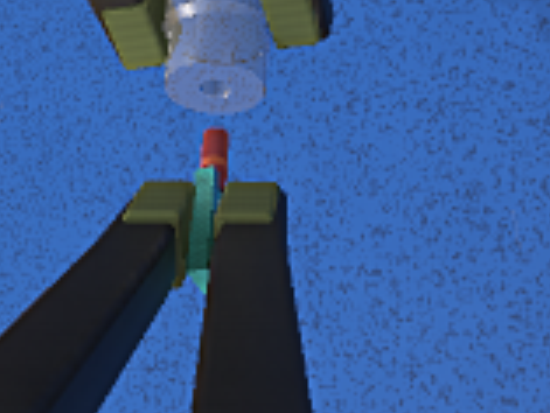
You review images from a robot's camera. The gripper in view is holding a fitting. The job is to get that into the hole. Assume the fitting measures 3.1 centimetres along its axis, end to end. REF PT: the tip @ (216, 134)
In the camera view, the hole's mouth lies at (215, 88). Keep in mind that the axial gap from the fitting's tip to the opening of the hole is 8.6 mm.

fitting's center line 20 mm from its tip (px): (209, 226)
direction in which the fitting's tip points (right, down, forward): [-0.06, -0.71, 0.70]
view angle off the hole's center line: 59°
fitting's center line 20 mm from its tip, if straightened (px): (207, 235)
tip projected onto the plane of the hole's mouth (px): (219, 94)
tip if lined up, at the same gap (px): (211, 128)
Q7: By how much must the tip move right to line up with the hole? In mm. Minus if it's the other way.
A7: -1.0
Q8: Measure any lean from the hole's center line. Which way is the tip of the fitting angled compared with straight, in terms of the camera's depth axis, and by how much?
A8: Away from the camera, 9°
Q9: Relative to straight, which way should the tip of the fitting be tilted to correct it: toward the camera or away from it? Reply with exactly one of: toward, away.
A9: toward
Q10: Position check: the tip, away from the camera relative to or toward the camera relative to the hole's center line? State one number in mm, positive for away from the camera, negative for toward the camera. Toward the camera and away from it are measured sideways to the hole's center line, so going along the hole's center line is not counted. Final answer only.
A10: 2.1
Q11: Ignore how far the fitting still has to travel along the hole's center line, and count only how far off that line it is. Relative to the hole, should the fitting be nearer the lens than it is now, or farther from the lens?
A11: Nearer
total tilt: 9°
